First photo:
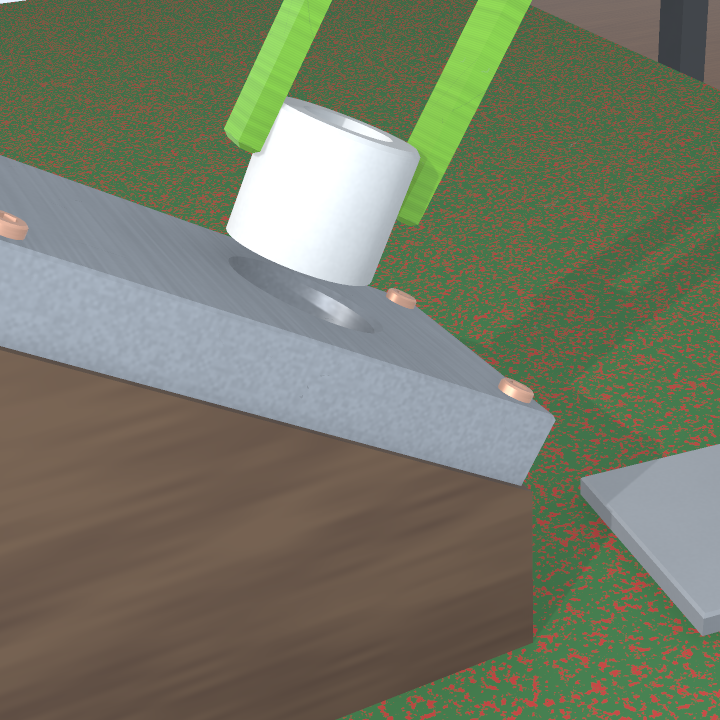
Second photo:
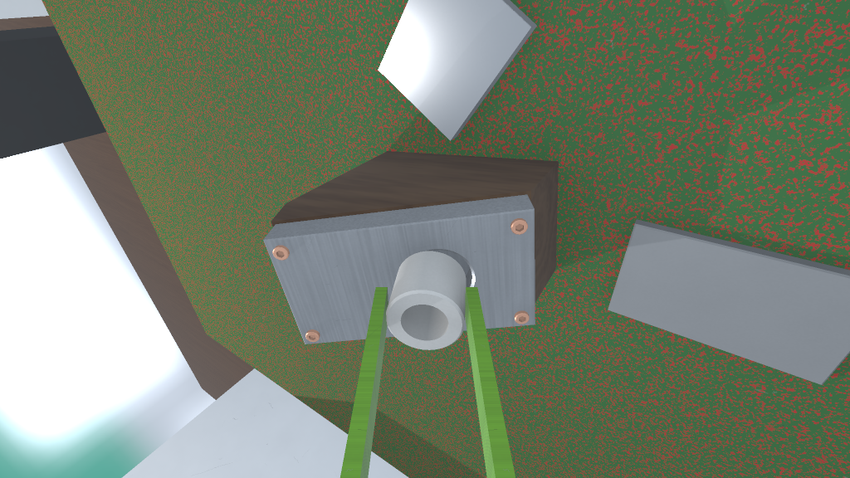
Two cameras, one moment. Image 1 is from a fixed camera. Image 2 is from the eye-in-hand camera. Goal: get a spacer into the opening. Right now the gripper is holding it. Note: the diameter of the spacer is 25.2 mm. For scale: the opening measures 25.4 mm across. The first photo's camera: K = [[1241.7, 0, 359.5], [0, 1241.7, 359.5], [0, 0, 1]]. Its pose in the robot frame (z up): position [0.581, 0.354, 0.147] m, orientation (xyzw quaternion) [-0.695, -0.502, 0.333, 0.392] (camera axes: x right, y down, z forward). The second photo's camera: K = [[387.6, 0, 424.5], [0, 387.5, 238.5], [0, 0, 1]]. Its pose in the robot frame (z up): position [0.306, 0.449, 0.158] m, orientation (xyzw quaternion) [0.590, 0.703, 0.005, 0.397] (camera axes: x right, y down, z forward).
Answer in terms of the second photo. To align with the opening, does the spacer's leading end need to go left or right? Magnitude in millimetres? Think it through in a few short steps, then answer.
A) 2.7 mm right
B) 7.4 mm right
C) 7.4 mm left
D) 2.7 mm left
Leading end at x=431, y=280, opening at x=438, y=280
Gap along the axis ≈ 5.1 mm
Pushed straight in, it lands at x=431, y=272
Its miss has a component of 7.2 px left
Scale that way ≈ 2.65 px/mm
Offset = 7.2 / 2.65 = 2.7 mm
Final answer: A
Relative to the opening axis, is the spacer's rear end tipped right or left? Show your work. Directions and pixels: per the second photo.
Leading end at x=431, y=280
20 mm back along its center line: x=425, y=317
If it were straight, that would be at x=430, y=316
The difference has a component of 5.0 px left
At about 3.13 px/mm, that's 5.0 / 3.13 = 1.6 mm
Its rear end leans asin(1.6 / 20) = 5° that way, so its leading end points right
Final answer: left
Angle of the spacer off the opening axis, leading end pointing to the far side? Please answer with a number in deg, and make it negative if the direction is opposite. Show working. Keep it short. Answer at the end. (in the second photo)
Leading end at x=431, y=280
20 mm back along its center line: x=425, y=317
If it were straight, that would be at x=430, y=316
The difference has a component of 1.2 px to the far side
At about 2.41 px/mm, that's 1.2 / 2.41 = 0.5 mm
Its rear end leans asin(0.5 / 20) = 1° that way, so its leading end points to the near side
Final answer: -1
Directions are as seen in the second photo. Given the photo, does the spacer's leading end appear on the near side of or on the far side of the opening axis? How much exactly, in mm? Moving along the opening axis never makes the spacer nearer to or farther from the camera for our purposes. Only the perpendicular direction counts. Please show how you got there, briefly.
The second photo: leading end at x=431, y=280, opening at x=438, y=280
The first photo: leading end at x=299, y=253, opening at x=306, y=294
Let g be the gap along the axis, d the offset away from the second photo's camera, and s the offset to the right in the second photo
s ≈ -2.7 mm
In the second photo it looks 0.1 mm out along the axis: 0.58 g + 0.81 d + 0.01 s = 0.1
In the first photo it looks 5.5 mm out along the axis: 0.98 g - 0.17 d + 0.07 s = 5.5
Solving: g = 5.2 mm, d = -3.6 mm
Final answer: near side, 3.6 mm
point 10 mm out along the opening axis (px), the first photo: x=332, y=238
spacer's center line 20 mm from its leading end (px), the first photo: x=342, y=138
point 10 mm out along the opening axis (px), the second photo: x=438, y=296
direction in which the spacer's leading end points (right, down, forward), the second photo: [0.11, -0.51, 0.85]
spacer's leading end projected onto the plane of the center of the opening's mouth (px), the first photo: x=286, y=282
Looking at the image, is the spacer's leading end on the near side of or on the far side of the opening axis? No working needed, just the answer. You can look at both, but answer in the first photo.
far side
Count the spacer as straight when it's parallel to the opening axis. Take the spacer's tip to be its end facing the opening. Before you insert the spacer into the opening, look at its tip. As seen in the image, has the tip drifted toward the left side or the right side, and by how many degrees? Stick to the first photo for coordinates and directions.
The right side, 4 degrees
